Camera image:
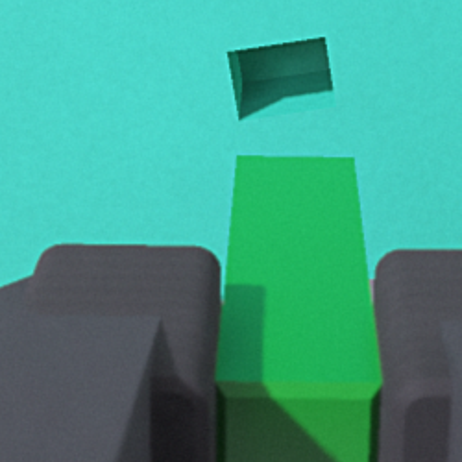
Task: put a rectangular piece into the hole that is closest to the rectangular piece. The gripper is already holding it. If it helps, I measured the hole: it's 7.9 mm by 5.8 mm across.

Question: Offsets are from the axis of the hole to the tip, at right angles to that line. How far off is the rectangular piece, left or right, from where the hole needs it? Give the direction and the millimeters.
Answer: 0.9 mm right
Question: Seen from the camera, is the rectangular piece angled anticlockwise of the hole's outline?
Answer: No
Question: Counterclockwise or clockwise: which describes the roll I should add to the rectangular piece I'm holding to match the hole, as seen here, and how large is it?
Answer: Counterclockwise, 10°.
